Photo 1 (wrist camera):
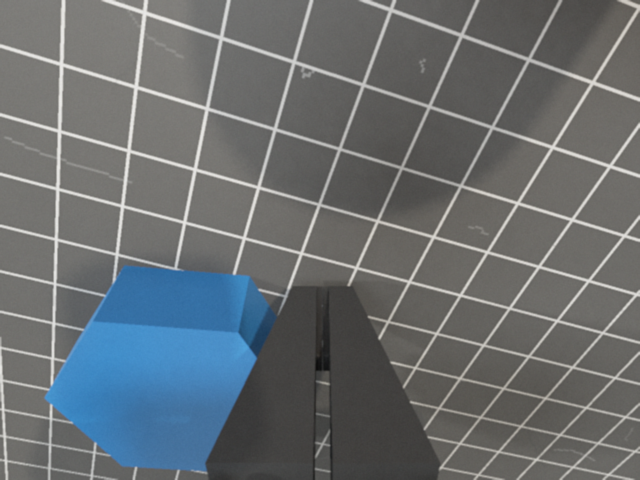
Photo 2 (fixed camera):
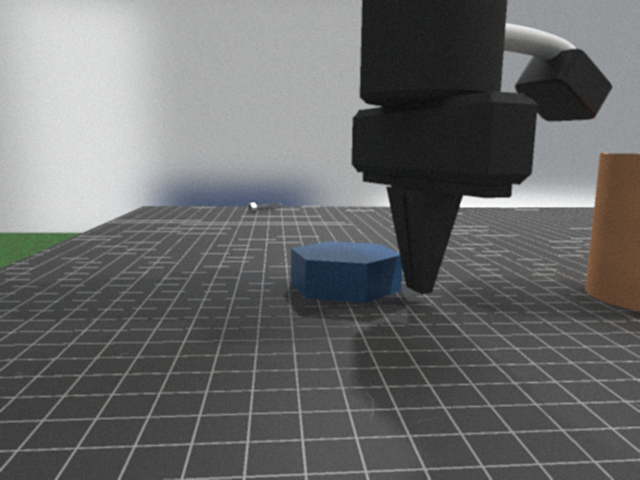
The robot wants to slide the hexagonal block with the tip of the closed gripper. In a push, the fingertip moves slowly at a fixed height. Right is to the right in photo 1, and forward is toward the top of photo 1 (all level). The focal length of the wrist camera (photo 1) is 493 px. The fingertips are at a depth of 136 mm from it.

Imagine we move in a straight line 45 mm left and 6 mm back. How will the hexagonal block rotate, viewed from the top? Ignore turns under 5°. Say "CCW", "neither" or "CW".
CCW
